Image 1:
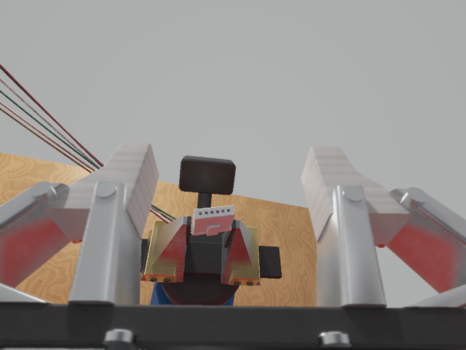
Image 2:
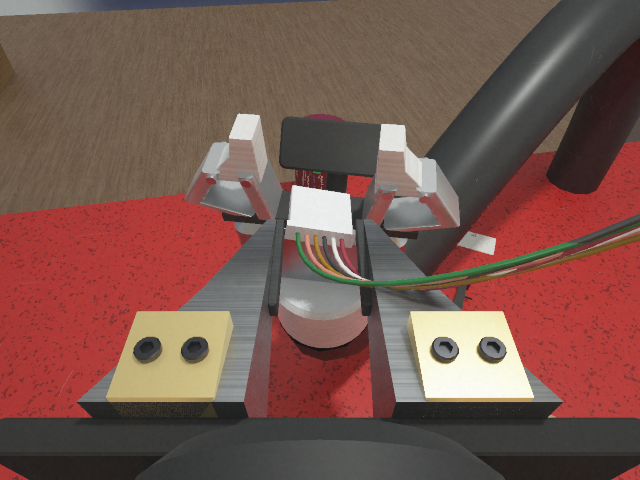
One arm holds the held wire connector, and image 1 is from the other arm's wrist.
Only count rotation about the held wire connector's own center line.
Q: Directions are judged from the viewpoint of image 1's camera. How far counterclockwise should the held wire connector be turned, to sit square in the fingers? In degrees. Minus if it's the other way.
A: -11
